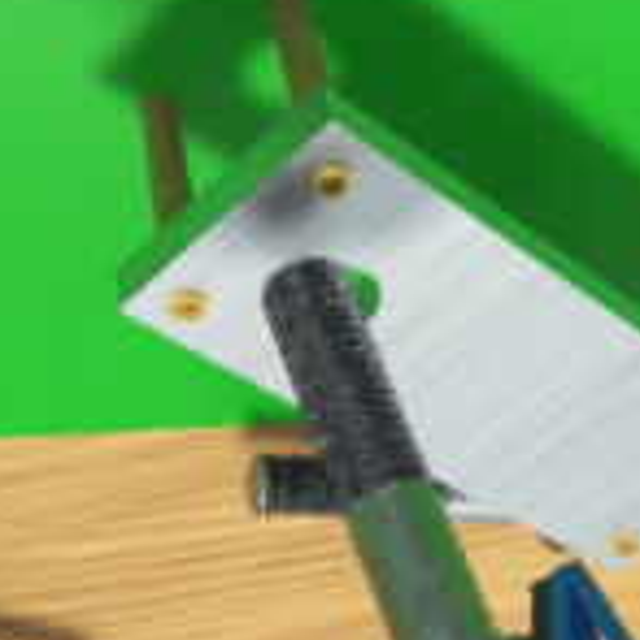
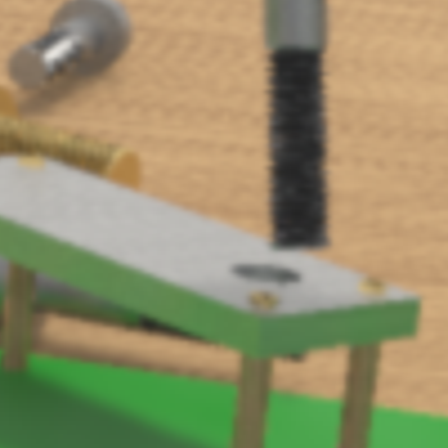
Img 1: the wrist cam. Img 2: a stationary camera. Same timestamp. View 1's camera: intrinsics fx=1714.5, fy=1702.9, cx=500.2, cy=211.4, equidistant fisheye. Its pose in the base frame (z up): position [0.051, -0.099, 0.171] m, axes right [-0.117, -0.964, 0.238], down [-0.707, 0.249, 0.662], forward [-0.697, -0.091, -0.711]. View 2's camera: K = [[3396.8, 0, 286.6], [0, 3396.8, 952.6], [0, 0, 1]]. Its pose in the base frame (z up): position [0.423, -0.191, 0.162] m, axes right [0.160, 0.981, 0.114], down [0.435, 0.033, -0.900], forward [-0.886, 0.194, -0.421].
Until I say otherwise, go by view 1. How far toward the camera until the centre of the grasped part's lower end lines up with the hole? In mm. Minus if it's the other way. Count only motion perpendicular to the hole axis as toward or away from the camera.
-11

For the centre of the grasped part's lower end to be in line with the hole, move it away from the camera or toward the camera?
away

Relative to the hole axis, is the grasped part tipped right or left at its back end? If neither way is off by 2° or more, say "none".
right

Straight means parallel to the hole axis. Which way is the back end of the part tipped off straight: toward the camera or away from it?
The back end is tipped away from the camera.

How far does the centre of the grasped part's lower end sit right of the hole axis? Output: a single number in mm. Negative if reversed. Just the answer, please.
-3

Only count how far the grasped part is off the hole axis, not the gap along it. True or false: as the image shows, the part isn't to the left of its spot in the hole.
False
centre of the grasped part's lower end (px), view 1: [302, 285]
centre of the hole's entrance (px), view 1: [333, 302]
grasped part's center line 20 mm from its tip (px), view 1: [361, 431]
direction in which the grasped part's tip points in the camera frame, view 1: [-0.36, -0.71, 0.61]
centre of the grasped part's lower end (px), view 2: [299, 247]
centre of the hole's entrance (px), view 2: [266, 273]
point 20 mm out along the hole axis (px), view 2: [281, 144]
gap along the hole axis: 7 mm
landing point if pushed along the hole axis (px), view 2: [294, 293]
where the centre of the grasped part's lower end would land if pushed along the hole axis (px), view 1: [292, 240]
